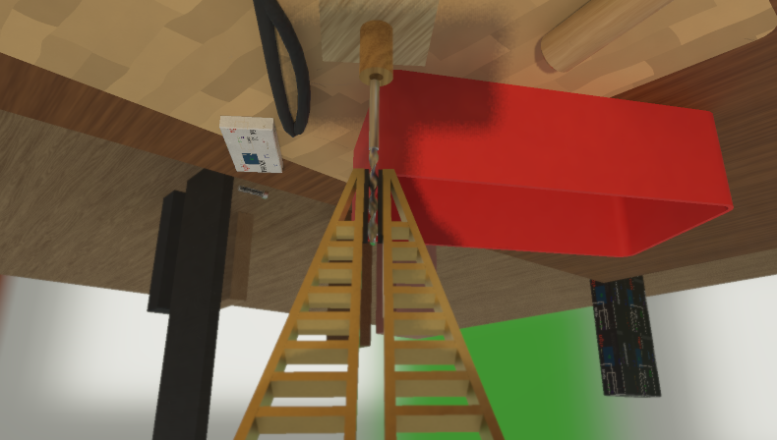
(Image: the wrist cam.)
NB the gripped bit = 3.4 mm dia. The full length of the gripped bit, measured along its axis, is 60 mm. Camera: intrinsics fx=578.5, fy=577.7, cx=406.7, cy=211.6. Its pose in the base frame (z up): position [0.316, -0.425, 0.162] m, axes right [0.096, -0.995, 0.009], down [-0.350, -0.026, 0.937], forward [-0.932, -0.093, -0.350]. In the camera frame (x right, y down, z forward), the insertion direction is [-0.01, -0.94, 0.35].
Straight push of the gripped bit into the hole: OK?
Yes. It's lined up and straight, so slide it straight in.
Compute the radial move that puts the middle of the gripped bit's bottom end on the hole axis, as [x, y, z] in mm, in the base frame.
[0.3, -0.5, 0.0]
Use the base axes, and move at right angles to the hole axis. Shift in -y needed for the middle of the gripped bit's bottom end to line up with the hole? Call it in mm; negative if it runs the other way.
0
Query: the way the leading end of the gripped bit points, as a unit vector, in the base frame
[0.00, 0.00, -1.00]
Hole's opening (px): [376, 77]
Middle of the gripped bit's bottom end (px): [374, 81]
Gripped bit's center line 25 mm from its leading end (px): [373, 145]
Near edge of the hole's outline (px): [376, 73]
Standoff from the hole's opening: 1 mm
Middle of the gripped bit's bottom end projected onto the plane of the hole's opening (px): [374, 77]
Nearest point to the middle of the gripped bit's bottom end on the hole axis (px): [376, 80]
